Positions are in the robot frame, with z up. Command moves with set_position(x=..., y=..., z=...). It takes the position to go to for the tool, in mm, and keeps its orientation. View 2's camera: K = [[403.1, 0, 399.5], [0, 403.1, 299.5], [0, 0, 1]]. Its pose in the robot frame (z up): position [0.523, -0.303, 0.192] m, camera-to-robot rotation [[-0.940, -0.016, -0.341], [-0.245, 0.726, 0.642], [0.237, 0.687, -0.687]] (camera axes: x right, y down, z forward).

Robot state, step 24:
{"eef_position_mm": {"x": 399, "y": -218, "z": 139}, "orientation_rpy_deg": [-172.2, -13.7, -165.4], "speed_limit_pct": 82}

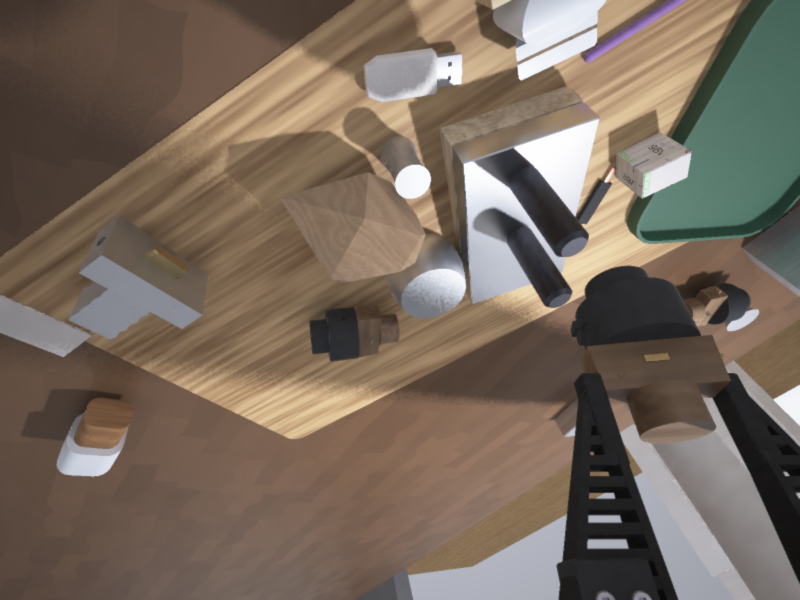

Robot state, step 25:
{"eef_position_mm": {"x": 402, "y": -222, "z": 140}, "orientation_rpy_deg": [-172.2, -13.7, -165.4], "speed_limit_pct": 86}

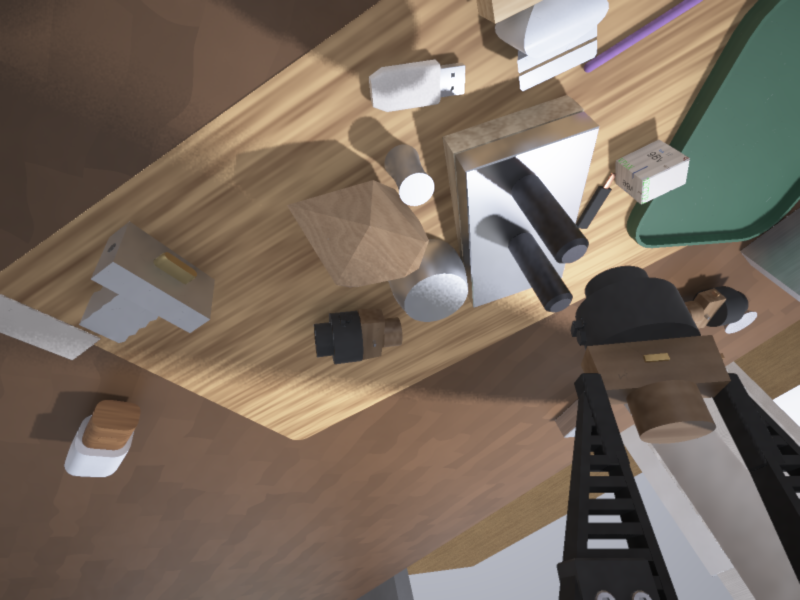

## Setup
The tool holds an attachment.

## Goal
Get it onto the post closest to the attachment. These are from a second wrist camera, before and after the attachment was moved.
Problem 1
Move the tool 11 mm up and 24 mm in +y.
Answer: set_position(x=402, y=-198, z=151)
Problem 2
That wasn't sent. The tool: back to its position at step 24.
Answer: set_position(x=399, y=-218, z=139)
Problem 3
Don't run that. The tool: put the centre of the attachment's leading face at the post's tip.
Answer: set_position(x=400, y=-217, z=114)
